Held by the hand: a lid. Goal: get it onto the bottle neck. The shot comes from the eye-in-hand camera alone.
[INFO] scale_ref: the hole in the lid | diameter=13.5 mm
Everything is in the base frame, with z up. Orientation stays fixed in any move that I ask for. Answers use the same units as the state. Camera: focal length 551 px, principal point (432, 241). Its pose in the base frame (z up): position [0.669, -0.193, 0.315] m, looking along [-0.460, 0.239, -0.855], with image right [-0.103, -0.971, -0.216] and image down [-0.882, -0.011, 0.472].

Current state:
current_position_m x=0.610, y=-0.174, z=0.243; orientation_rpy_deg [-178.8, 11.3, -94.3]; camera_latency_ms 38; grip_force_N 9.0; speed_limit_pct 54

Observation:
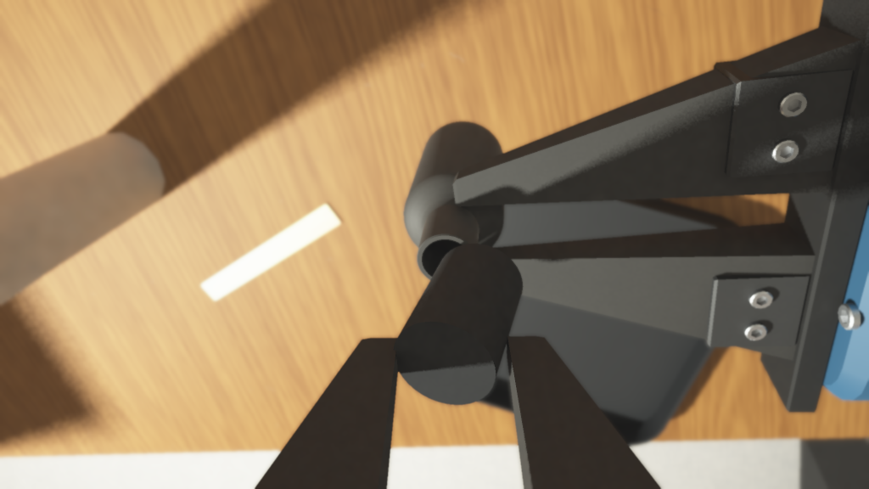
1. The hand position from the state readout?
x=0.610, y=-0.174, z=0.243

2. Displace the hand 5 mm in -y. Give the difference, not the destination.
x=0.000, y=-0.005, z=0.000

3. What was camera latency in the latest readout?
38 ms

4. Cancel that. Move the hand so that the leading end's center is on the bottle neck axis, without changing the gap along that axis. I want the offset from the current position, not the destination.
x=0.004, y=0.006, z=0.001
